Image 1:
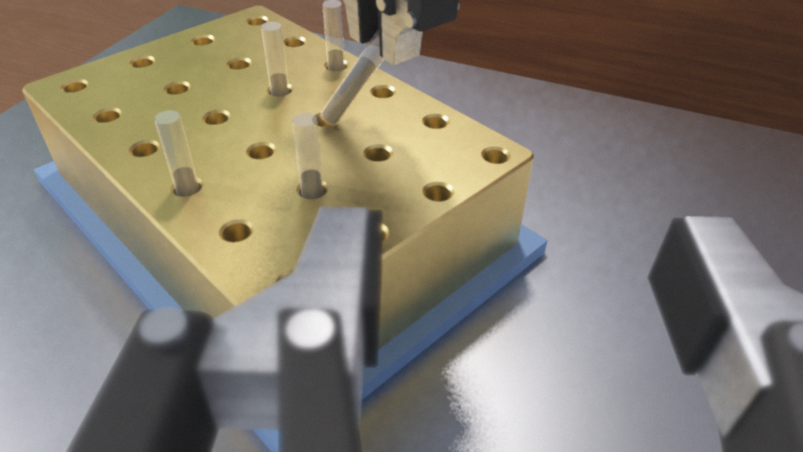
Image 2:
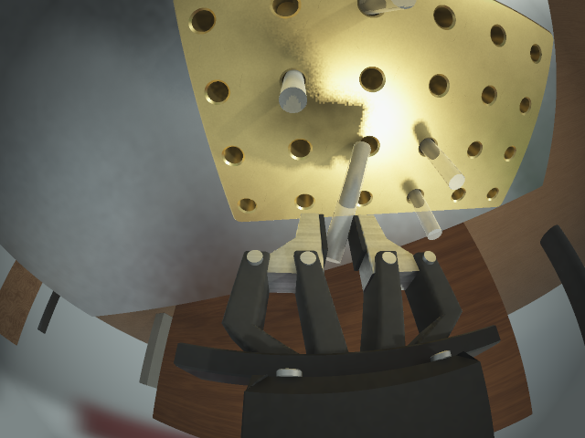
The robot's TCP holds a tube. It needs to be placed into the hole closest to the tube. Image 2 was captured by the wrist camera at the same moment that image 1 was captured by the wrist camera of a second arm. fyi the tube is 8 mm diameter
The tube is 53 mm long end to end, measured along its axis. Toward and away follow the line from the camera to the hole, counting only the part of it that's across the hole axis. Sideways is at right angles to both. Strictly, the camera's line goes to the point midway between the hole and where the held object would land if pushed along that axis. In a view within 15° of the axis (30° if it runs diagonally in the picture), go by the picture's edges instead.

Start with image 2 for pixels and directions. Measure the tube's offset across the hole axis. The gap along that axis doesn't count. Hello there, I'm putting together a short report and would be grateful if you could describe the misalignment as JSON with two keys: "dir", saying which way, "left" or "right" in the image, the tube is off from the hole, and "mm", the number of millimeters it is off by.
{"dir": "left", "mm": 2.4}
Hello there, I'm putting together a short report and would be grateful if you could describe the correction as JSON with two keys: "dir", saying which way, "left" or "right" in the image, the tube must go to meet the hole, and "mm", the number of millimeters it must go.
{"dir": "right", "mm": 2.4}
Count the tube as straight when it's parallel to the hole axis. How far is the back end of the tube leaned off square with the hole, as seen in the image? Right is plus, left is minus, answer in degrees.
-32°
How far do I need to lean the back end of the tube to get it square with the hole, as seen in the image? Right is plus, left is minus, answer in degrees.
32°
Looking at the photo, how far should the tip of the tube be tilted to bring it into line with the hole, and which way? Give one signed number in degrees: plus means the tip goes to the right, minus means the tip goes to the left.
-32°
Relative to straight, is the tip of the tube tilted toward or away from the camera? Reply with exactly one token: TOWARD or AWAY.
TOWARD
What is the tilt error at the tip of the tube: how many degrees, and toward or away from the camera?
13° toward the camera
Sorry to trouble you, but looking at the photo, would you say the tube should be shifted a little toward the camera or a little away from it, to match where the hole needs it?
away
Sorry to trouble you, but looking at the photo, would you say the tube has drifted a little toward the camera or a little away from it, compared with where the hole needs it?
toward
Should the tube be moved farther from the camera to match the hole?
Yes
